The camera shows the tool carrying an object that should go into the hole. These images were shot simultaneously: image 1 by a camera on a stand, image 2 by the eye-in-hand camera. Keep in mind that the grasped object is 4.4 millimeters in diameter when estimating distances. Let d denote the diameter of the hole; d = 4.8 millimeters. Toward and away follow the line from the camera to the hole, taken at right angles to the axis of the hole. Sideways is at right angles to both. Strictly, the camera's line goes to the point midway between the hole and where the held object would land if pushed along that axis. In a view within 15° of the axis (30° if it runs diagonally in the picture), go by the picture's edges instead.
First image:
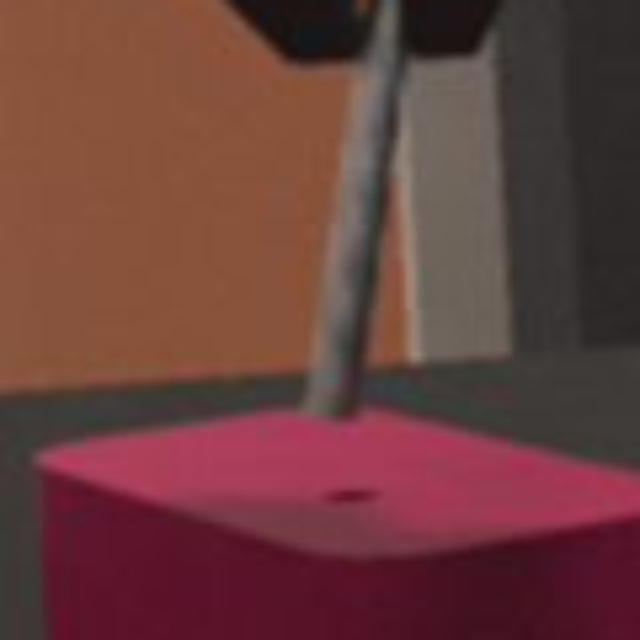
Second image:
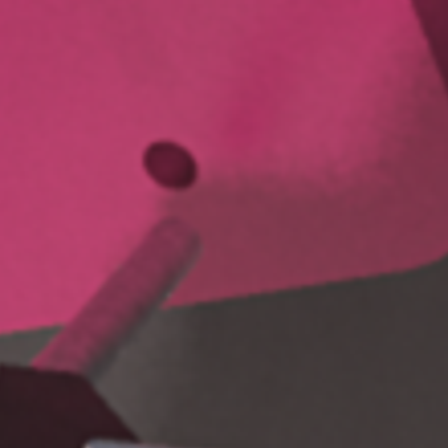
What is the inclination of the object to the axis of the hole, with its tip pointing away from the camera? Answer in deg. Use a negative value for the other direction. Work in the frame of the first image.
-1

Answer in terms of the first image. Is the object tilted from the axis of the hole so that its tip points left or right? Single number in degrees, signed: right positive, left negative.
-12

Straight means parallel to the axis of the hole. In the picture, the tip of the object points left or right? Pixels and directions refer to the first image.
left

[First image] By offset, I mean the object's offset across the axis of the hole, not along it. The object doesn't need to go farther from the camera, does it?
Yes, it does.

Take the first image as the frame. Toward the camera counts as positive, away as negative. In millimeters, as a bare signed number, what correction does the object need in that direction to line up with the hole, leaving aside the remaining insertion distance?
-3.4
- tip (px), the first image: (331, 416)
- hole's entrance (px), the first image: (352, 495)
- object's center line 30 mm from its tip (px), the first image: (382, 63)
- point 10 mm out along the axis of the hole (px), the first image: (345, 378)
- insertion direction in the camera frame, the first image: [0.06, 1.00, -0.01]
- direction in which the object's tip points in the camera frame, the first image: [-0.14, 0.99, -0.04]
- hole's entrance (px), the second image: (170, 165)
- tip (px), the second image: (176, 243)
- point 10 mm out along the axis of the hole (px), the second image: (123, 238)
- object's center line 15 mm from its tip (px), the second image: (102, 330)
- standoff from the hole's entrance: 7.4 mm
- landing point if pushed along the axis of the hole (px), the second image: (208, 189)
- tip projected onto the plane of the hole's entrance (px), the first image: (336, 504)
